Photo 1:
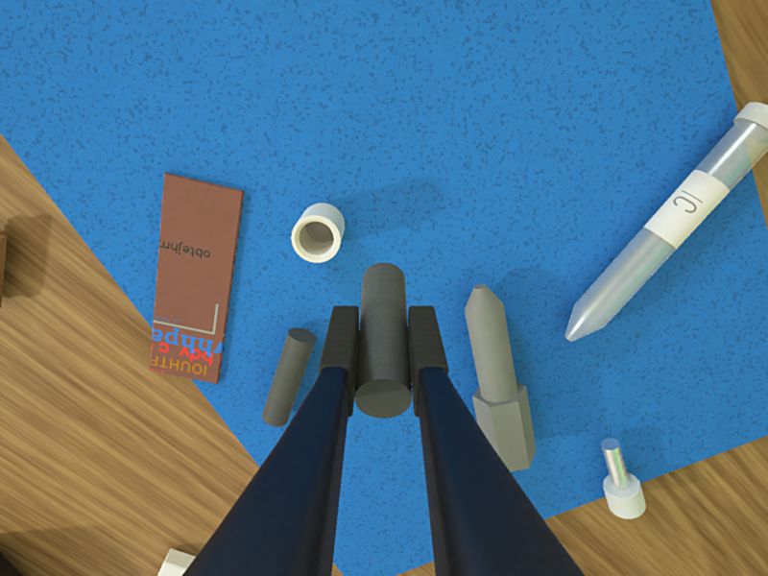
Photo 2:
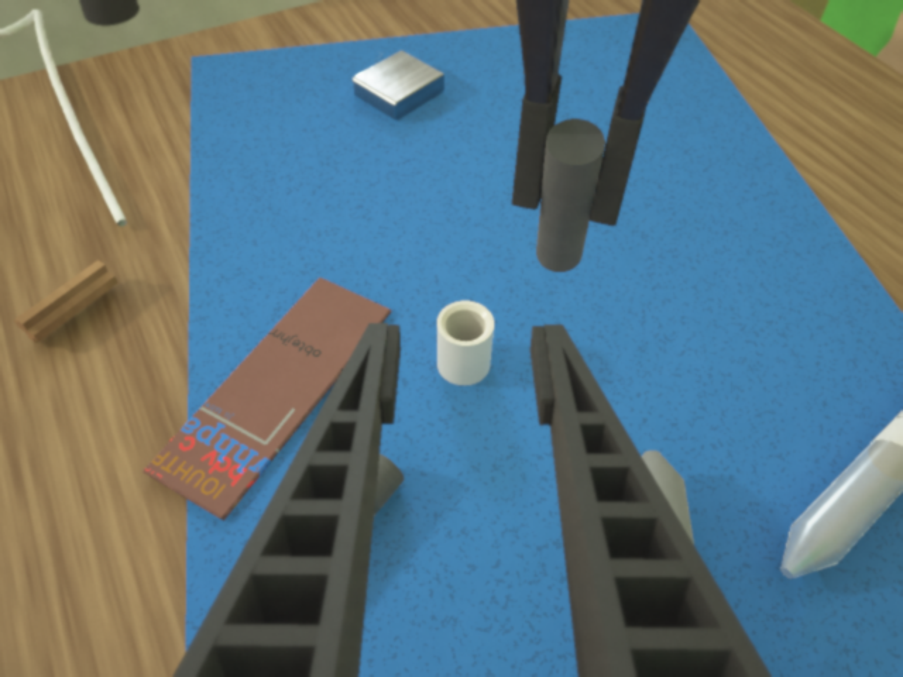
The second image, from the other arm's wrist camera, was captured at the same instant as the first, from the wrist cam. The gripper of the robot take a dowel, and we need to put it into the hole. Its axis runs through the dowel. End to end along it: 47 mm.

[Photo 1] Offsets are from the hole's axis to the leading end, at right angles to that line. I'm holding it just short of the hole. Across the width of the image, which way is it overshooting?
To the right.
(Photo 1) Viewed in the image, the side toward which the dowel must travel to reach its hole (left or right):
Left
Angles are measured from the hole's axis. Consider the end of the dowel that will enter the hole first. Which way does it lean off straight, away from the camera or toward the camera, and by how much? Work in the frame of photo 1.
Toward the camera, 13.3°
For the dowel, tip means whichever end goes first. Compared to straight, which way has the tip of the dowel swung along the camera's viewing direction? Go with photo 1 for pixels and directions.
Toward the camera
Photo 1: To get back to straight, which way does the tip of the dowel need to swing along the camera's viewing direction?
Away from the camera
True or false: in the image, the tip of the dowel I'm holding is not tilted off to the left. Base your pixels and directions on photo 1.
False
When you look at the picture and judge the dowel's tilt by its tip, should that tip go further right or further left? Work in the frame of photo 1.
The tip should go further right.
